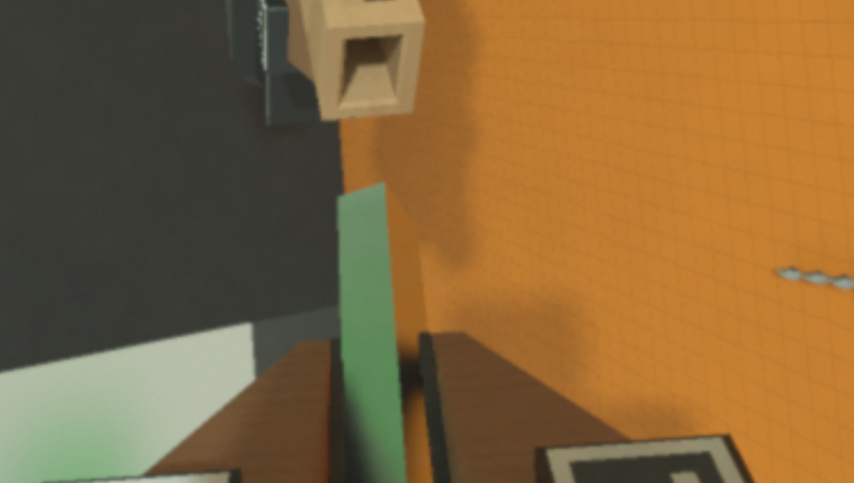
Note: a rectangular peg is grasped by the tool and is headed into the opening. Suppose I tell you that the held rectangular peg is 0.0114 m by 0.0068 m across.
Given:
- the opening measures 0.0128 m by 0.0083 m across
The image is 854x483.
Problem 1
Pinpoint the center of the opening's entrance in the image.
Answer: (372, 72)
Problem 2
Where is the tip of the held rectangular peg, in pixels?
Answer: (378, 213)
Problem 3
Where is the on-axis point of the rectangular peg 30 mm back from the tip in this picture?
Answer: (392, 434)
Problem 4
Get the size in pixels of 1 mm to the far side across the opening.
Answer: 4.8
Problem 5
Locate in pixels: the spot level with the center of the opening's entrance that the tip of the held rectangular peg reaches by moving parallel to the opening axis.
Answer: (356, 116)
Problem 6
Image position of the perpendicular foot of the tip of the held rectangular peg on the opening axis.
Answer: (396, 168)
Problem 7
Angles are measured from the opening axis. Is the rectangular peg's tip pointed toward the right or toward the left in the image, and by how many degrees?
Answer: Toward the right, 7°
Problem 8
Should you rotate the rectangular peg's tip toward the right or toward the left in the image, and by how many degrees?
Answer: Toward the left, 7°
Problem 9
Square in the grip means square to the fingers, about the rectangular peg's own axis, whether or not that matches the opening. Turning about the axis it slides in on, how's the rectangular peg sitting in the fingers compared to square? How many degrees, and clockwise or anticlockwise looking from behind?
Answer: 22 degrees anticlockwise
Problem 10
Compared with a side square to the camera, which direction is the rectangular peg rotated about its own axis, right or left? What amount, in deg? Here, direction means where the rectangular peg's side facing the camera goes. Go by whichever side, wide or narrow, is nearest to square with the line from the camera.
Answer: Left, 22°
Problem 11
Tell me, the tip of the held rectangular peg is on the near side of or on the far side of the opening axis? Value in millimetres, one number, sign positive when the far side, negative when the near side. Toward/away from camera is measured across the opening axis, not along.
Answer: +8.4
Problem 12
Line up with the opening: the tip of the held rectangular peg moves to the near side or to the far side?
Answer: Near side
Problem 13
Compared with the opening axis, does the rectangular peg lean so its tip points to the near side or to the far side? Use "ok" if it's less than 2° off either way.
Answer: ok
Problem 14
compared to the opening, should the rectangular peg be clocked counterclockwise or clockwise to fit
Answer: clockwise
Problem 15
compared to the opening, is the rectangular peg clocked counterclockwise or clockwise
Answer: counterclockwise
